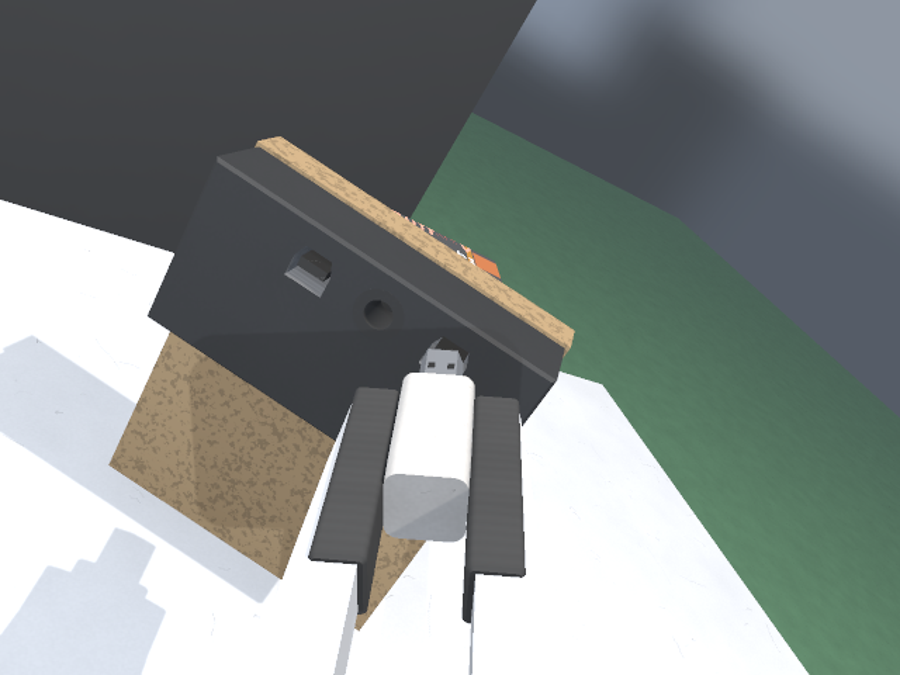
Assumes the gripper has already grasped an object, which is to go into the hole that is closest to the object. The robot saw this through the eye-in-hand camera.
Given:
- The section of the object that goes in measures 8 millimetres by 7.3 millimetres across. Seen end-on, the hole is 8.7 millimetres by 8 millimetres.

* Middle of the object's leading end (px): x=442, y=365
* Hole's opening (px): x=446, y=359
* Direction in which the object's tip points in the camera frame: [0.06, -0.51, 0.86]
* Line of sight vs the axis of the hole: 25 degrees
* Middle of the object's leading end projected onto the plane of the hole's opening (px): x=451, y=350
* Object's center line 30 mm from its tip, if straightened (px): x=396, y=437

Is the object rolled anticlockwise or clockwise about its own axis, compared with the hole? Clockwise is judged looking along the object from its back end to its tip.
Anticlockwise

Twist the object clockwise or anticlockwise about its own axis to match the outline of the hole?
Clockwise

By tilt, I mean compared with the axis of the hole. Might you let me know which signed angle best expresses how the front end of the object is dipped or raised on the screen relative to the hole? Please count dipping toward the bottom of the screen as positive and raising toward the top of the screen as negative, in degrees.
-10°

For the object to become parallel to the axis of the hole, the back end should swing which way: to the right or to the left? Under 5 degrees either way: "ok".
Left

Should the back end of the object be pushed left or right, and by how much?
Left, 10°
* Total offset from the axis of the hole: 2.3 mm
